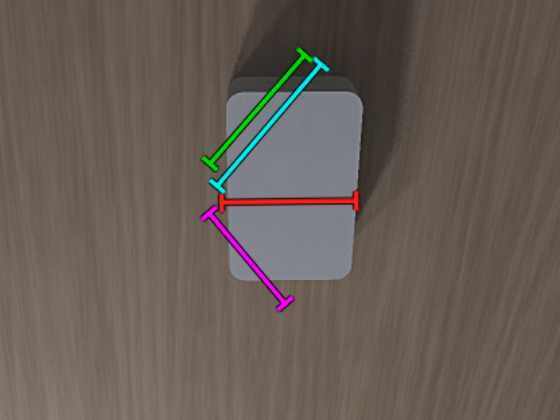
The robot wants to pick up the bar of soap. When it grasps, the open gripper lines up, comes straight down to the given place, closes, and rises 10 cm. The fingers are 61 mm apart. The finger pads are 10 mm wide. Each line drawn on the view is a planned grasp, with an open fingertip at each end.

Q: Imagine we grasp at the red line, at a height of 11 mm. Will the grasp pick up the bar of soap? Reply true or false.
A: true
